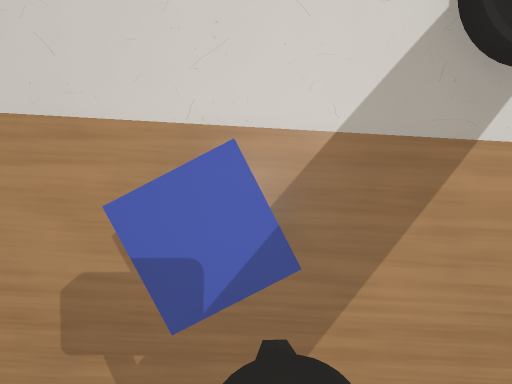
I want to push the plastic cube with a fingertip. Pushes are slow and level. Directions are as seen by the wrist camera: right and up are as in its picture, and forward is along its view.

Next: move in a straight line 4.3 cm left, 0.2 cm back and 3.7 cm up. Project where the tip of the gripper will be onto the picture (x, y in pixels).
(195, 277)

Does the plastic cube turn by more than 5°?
Yes.

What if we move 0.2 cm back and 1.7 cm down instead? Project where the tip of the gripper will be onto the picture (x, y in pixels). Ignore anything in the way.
(274, 375)

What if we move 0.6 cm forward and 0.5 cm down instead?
(273, 346)
